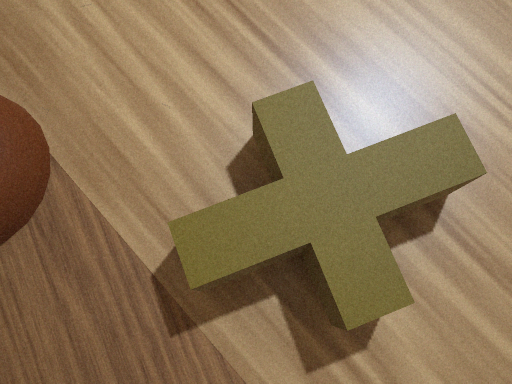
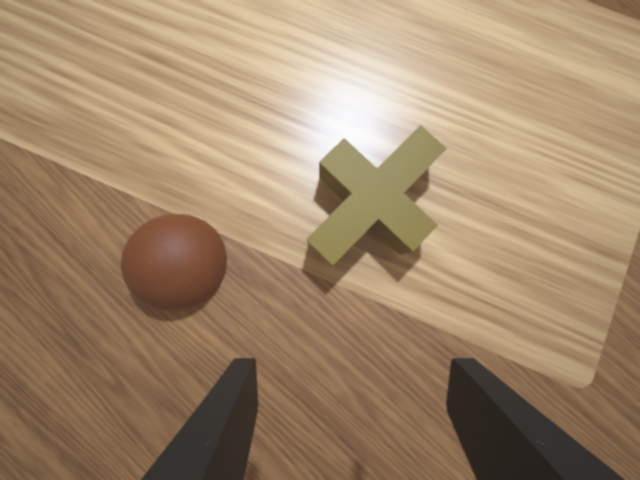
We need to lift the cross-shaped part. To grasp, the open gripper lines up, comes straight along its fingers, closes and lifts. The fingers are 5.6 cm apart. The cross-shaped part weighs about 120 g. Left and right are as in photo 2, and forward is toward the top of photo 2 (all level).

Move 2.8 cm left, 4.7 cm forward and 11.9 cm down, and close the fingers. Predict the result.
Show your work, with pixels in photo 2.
Open fingertips: [253, 253] and [333, 253]
Their height above the table: 1.5 cm
Way in: a finger hits the cross-shaped part at [334, 263].
Answer: A finger hits the cross-shaped part on the way in.

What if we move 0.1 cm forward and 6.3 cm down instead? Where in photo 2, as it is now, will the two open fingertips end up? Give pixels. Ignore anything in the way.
[283, 334] and [394, 335]

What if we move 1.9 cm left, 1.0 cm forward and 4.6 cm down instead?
[235, 321] and [360, 321]

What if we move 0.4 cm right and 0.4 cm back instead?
[269, 396] and [461, 396]

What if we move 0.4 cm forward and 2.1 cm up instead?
[237, 399] and [486, 399]
